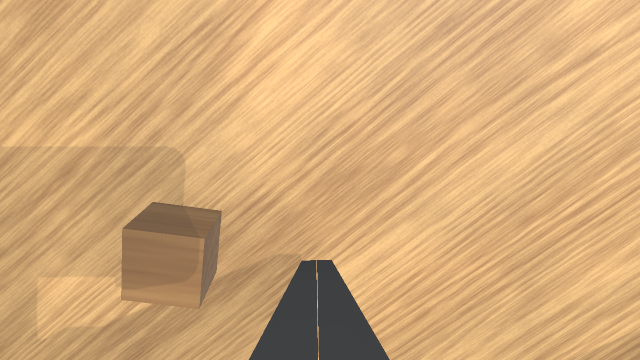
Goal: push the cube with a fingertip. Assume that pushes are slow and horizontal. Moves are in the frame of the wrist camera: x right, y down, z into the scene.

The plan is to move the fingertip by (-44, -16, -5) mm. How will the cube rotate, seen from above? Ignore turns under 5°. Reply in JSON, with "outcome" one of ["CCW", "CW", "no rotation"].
{"outcome": "CCW"}

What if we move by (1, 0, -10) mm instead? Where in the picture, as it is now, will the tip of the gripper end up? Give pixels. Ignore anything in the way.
(321, 286)

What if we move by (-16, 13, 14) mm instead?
(270, 306)

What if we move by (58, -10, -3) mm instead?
(505, 246)

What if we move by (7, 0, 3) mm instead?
(338, 275)

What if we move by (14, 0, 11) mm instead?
(357, 270)
